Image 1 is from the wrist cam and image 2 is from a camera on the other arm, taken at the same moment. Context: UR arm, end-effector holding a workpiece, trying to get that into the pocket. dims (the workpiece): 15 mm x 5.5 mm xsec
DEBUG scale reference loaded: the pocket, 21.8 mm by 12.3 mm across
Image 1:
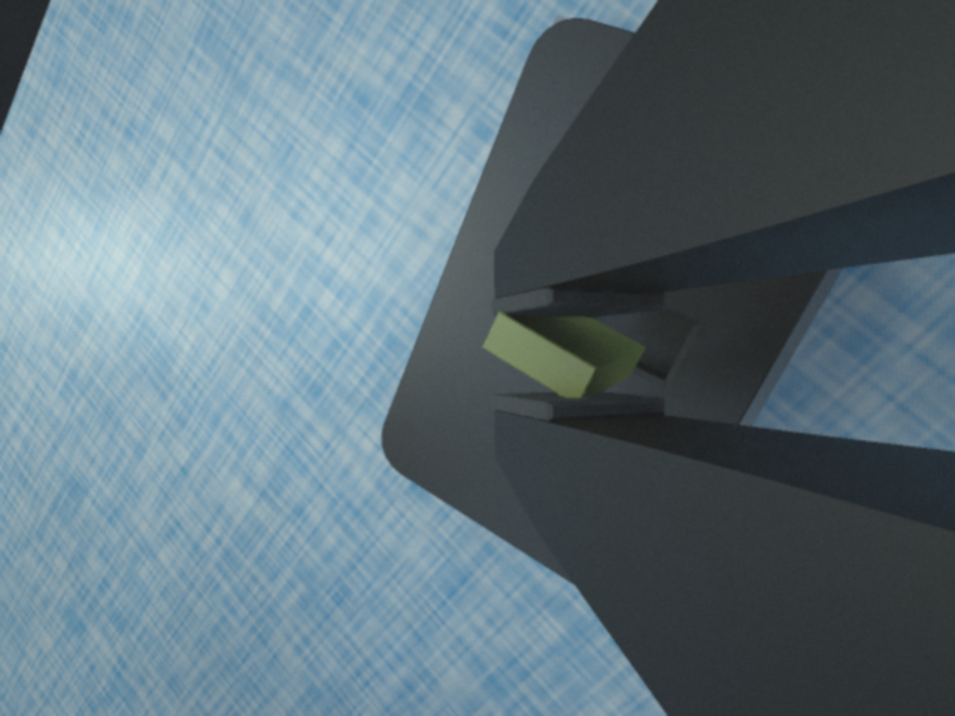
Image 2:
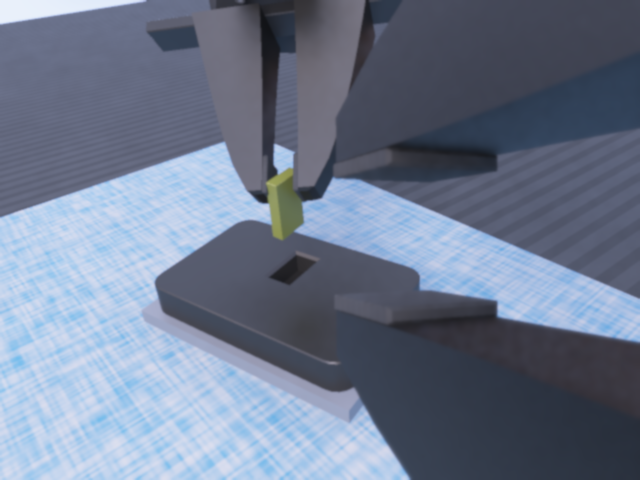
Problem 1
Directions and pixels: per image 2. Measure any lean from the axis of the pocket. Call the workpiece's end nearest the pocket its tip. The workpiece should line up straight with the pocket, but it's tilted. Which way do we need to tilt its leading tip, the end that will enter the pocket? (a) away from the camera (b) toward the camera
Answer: b

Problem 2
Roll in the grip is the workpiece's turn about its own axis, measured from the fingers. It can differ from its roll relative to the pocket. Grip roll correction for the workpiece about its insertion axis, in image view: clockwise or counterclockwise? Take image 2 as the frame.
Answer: counterclockwise

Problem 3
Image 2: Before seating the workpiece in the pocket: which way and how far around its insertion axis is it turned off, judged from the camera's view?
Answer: clockwise 3°

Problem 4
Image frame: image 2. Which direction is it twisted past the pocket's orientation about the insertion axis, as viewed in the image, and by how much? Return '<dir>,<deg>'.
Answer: clockwise,3

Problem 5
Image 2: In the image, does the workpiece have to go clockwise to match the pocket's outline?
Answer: No.

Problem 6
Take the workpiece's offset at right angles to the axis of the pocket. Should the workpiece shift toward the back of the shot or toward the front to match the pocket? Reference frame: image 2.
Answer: Toward the back
